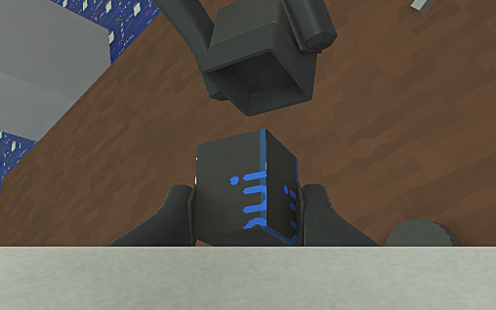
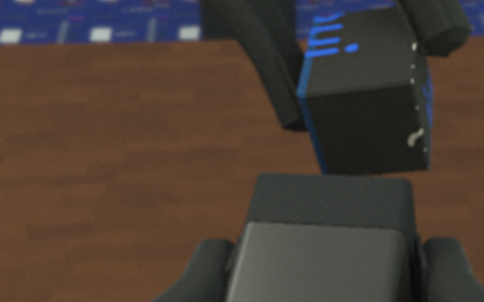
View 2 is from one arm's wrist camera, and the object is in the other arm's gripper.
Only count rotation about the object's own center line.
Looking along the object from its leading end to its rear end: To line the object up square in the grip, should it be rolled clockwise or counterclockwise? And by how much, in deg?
counterclockwise, 26°
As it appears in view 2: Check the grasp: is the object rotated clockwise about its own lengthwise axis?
yes
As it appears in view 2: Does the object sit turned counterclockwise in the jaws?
no
